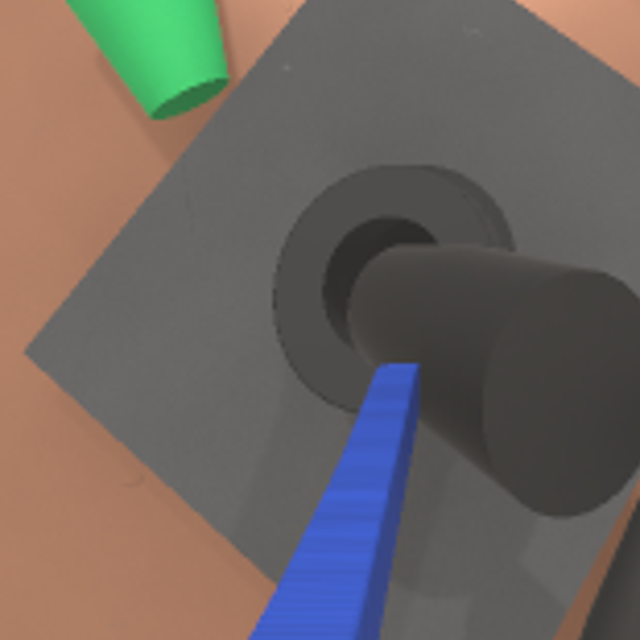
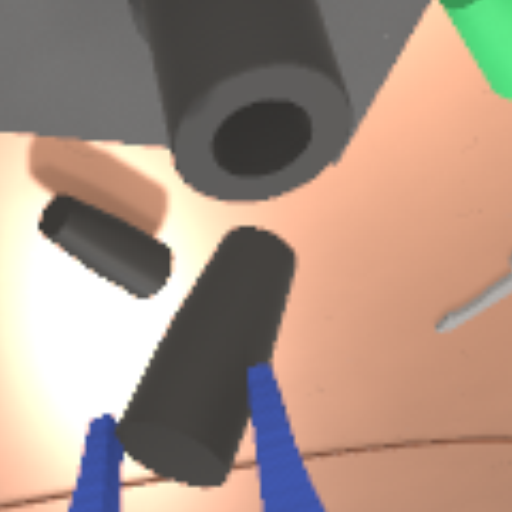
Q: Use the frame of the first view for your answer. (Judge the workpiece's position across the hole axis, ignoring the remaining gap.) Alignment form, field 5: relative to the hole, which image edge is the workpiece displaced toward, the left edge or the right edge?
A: Right edge
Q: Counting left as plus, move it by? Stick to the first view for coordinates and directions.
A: 4.4 mm
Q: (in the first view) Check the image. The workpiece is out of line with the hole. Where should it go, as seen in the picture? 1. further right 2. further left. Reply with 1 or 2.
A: 2
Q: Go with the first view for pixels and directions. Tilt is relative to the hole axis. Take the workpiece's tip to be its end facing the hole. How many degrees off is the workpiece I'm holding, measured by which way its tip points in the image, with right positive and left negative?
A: -30°
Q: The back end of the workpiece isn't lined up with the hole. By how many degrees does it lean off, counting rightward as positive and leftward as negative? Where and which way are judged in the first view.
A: +30°
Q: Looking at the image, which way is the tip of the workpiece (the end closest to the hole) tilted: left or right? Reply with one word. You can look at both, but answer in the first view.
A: left
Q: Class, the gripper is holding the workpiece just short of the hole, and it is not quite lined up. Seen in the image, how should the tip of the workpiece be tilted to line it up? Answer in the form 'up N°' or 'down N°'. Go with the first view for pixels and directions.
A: down 6°
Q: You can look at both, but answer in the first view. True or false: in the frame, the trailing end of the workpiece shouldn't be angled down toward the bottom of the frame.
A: True
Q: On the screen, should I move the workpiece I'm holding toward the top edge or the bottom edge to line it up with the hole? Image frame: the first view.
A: top
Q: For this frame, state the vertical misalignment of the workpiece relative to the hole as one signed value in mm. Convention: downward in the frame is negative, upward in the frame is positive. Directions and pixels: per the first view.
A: -0.9 mm
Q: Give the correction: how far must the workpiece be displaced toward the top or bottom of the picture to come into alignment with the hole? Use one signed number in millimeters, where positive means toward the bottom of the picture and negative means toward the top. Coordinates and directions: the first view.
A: -0.9 mm
